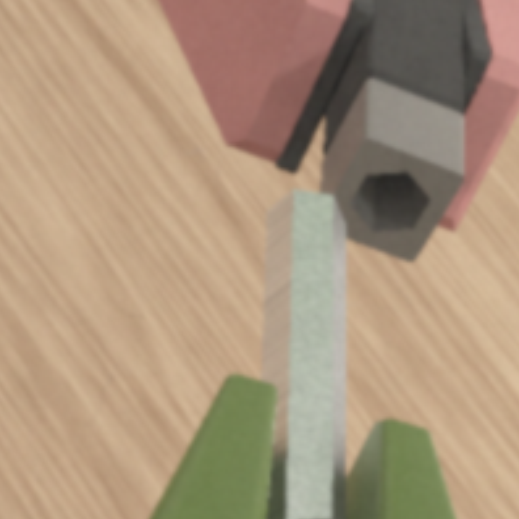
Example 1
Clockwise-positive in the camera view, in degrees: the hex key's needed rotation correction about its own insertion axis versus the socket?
-18°

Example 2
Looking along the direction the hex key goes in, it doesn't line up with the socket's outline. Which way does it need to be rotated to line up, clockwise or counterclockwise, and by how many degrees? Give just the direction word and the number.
counterclockwise 18

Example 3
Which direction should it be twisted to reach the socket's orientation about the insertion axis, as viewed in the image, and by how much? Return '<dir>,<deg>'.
counterclockwise,18

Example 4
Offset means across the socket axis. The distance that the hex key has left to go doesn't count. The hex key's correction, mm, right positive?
6 mm

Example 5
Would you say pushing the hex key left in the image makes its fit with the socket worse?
Yes

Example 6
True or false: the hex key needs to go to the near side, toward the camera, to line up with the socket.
False

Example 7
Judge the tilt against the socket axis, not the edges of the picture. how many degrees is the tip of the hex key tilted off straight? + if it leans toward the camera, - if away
+6°

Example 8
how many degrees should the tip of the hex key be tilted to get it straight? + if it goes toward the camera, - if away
-6°

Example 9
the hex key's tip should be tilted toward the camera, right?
no

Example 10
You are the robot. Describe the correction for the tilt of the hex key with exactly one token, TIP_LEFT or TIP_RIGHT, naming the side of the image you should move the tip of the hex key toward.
TIP_RIGHT

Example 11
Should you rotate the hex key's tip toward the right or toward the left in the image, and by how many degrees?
Toward the right, 2°
